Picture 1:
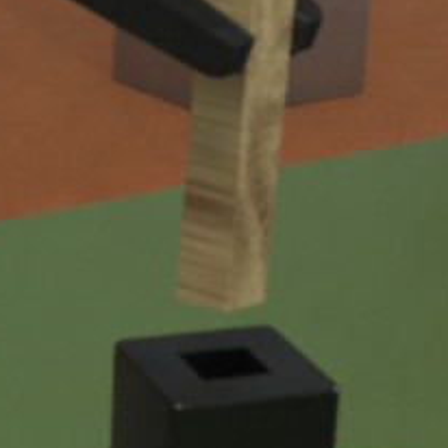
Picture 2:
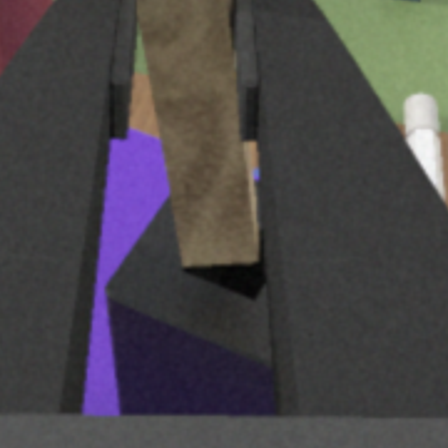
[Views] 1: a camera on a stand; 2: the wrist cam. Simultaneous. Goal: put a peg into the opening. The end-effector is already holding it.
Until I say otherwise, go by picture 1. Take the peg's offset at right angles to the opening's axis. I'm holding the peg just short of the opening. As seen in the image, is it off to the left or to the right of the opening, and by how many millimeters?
To the left, 1.0 mm
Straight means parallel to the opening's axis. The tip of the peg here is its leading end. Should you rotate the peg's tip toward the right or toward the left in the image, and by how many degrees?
Toward the right, 2°
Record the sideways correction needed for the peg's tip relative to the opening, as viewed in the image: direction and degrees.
Right, 2°
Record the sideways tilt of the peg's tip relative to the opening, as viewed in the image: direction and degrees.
Left, 2°
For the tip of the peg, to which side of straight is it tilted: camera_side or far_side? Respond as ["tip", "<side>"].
["tip", "camera_side"]
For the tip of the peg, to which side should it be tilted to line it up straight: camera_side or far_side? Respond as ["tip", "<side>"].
["tip", "far_side"]
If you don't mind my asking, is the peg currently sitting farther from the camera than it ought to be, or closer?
farther
